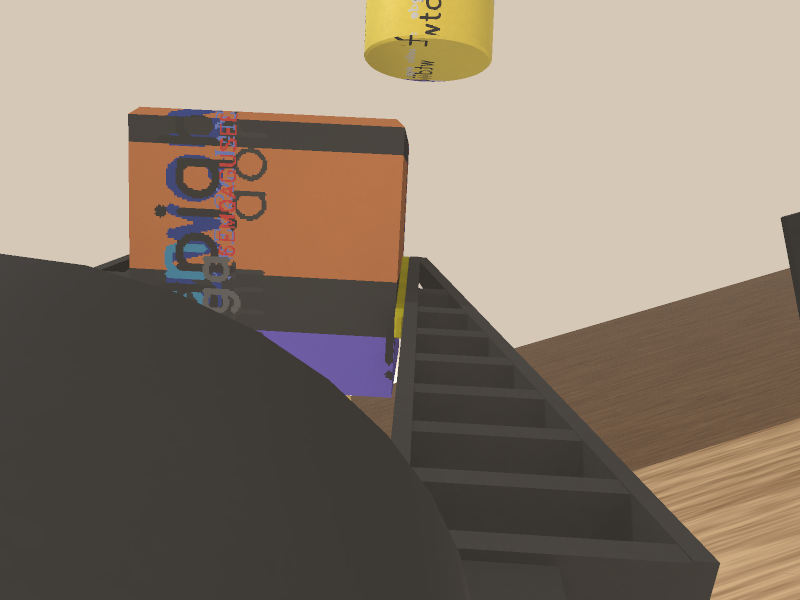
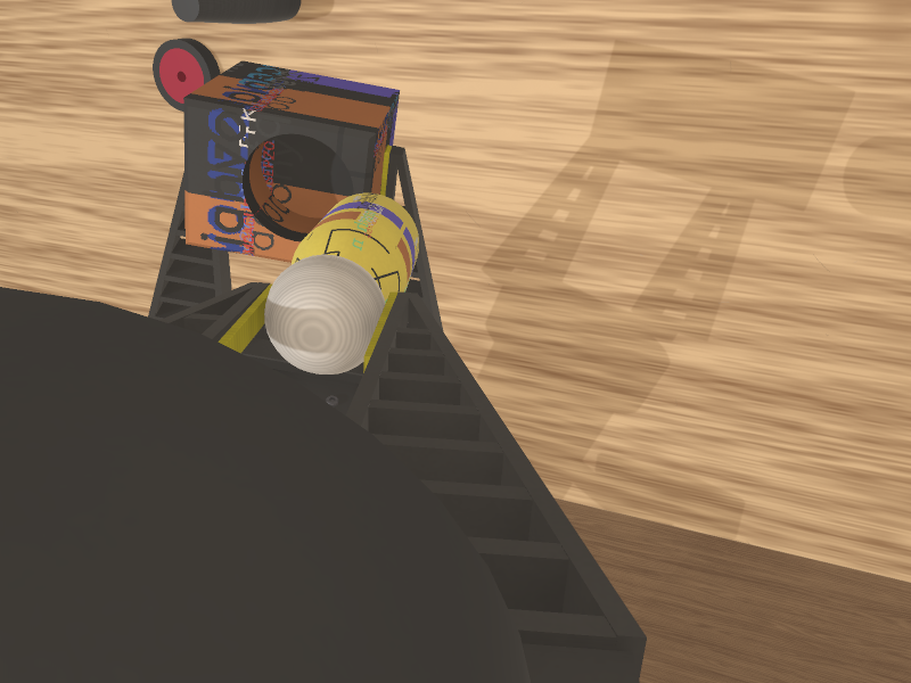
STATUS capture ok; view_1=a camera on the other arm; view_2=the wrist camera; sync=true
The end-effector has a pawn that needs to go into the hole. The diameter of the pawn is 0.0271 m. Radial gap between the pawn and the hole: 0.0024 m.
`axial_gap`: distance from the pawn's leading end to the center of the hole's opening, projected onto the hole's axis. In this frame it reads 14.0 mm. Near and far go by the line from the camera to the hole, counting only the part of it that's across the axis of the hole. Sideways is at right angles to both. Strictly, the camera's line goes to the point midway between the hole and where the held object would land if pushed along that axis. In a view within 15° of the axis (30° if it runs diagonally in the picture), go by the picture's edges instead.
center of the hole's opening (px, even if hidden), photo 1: [319, 126]
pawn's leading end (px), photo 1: [427, 61]
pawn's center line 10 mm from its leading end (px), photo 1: [429, 15]
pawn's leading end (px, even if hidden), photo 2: [370, 242]
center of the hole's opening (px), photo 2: [298, 189]
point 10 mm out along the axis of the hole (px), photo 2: [289, 202]
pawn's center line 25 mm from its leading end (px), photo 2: [354, 267]
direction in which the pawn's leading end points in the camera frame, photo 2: [0.05, -0.37, 0.93]
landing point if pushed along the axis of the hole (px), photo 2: [377, 223]
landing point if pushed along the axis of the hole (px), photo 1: [424, 129]

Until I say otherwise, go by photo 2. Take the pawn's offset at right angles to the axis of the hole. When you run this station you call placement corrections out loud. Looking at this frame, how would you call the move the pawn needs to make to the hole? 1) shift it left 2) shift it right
1

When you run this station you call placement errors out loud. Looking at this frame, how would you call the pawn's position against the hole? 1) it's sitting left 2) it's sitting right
2

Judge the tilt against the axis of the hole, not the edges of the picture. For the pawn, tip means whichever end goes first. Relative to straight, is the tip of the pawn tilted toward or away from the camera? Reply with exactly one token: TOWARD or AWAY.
AWAY

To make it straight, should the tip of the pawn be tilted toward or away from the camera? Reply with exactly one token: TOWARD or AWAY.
TOWARD

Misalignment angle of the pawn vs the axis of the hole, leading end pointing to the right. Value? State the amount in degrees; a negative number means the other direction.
3.8
